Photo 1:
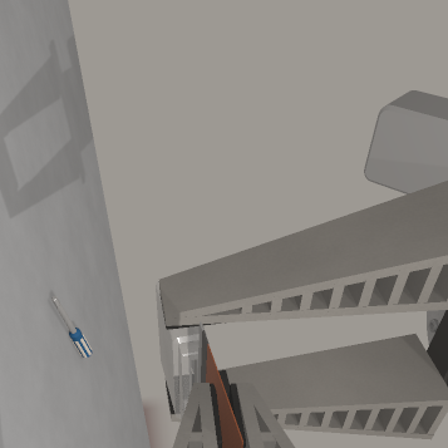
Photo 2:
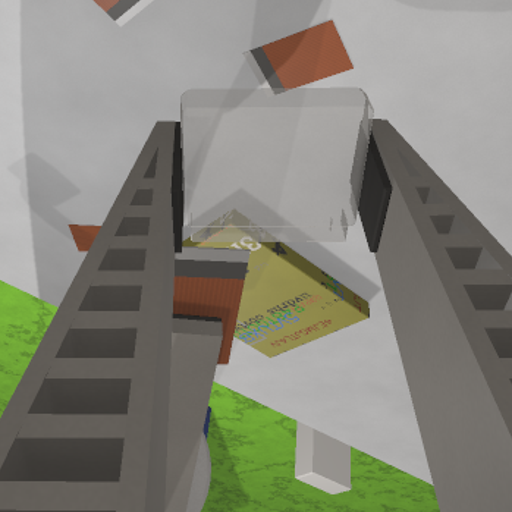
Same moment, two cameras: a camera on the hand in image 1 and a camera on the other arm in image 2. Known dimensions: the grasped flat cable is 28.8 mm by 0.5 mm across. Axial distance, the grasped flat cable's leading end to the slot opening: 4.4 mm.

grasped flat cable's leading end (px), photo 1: [198, 363]
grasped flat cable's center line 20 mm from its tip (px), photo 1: [214, 410]

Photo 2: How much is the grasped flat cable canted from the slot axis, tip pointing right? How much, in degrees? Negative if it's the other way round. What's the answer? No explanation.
6

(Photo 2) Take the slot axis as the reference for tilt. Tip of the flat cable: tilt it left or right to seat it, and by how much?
Left by 6°
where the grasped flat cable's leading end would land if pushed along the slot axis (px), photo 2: [191, 233]
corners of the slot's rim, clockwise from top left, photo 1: [191, 361], [197, 360], [197, 422], [192, 422]
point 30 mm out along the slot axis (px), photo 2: [261, 319]
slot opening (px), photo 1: [194, 393]
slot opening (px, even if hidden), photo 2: [266, 232]
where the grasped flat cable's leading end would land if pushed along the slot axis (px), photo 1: [195, 353]

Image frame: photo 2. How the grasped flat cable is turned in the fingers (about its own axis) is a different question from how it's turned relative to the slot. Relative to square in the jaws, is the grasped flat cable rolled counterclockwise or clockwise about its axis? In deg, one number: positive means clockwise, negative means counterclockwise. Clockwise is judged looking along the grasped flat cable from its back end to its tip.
-1
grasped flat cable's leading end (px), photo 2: [191, 247]
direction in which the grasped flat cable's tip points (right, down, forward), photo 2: [0.09, -0.80, -0.59]
